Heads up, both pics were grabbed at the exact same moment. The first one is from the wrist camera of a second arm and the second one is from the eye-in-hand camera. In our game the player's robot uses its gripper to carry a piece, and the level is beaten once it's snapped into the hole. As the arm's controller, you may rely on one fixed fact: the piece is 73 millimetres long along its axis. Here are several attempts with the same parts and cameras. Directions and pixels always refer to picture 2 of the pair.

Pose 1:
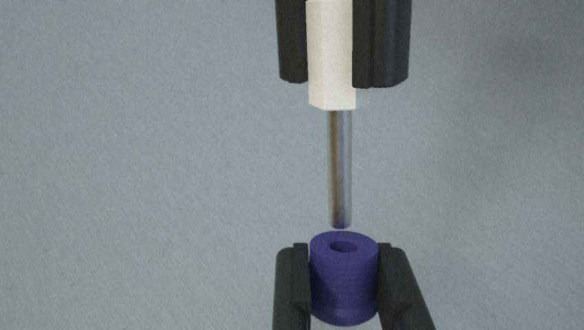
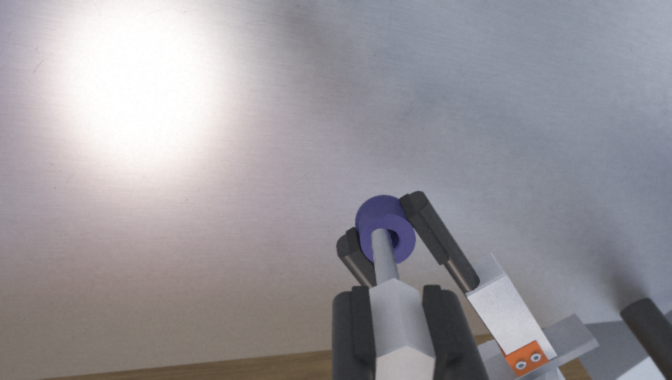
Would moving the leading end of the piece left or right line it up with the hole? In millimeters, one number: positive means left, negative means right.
-3

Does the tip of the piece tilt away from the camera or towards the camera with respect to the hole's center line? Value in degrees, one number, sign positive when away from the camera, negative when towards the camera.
-7

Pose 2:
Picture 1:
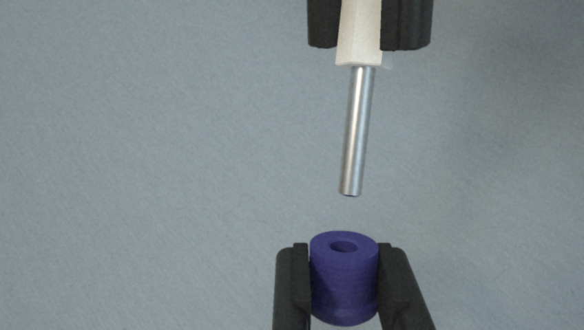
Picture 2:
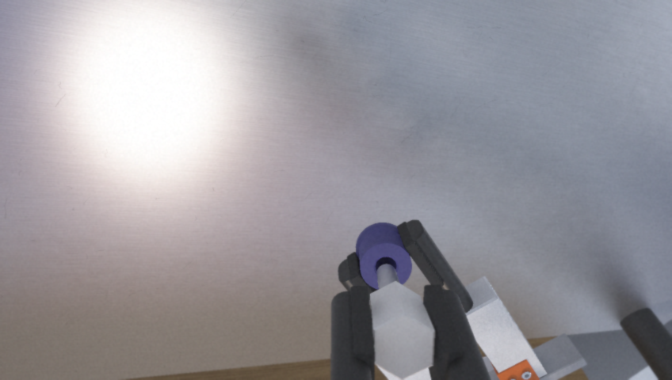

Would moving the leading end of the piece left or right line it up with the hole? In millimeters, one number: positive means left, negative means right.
0

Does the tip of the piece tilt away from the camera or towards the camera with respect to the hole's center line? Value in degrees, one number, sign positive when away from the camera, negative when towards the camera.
+11

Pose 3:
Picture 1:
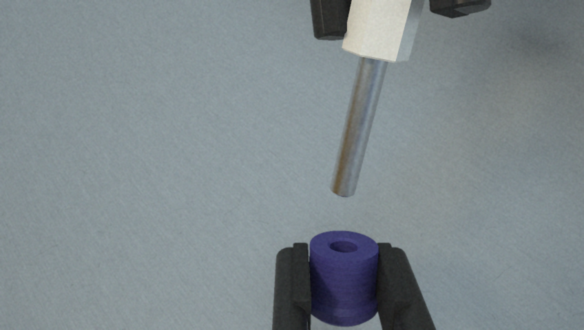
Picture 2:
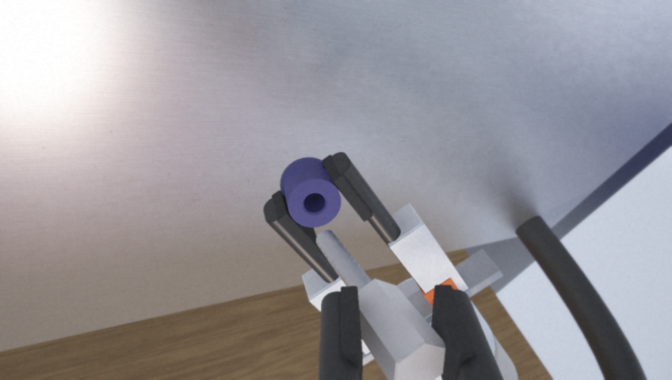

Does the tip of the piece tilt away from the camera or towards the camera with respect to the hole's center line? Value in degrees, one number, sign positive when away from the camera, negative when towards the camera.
-4

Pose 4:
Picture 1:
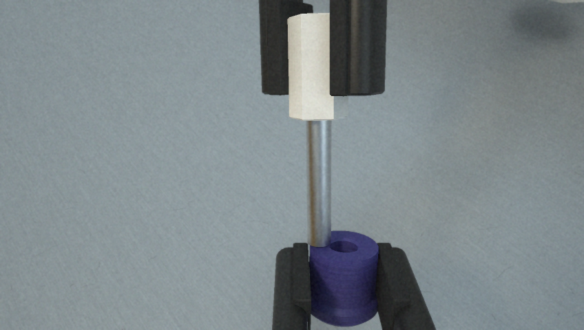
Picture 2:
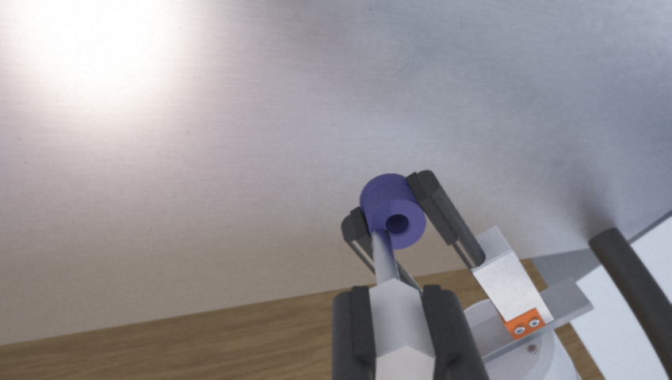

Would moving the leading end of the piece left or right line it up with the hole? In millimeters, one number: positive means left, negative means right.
-8

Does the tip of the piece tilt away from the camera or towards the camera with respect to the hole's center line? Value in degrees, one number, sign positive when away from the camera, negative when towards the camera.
+3

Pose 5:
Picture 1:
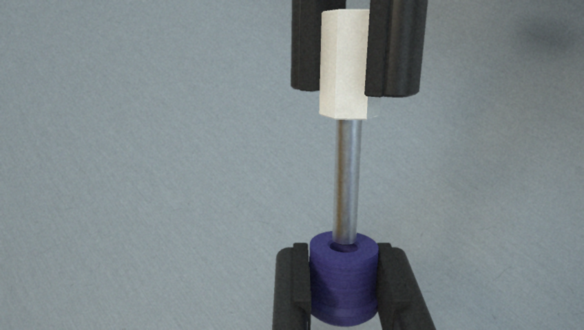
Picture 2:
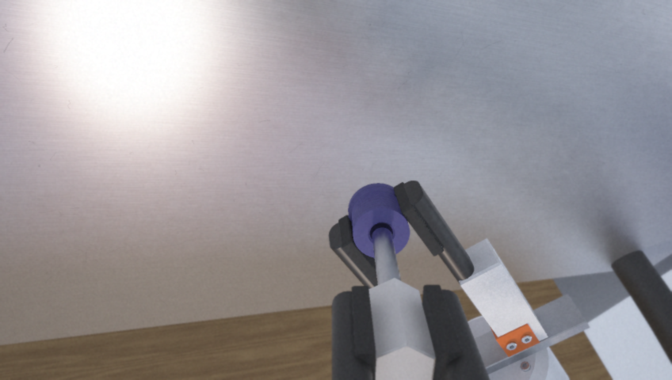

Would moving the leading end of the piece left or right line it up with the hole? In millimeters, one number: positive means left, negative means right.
0

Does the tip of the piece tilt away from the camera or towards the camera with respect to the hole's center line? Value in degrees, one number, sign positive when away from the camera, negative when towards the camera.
0
